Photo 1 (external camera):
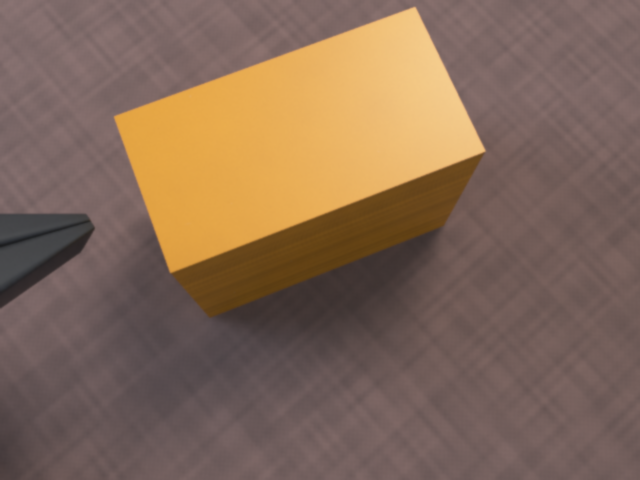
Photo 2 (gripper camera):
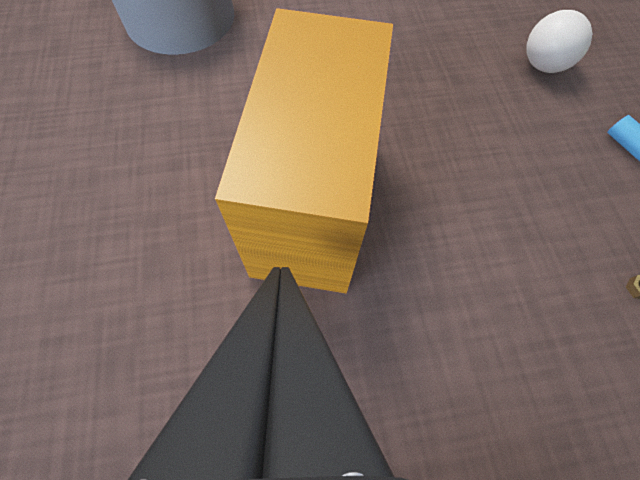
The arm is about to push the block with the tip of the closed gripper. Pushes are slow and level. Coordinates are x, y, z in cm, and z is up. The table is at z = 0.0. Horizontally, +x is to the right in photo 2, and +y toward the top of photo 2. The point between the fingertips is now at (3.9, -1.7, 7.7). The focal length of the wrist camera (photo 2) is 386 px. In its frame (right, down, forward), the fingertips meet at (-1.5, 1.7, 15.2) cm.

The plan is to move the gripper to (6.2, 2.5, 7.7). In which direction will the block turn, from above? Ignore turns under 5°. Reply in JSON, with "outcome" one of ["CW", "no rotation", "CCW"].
{"outcome": "CCW"}

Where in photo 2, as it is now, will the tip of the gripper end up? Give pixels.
(338, 194)

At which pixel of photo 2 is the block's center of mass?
(314, 162)
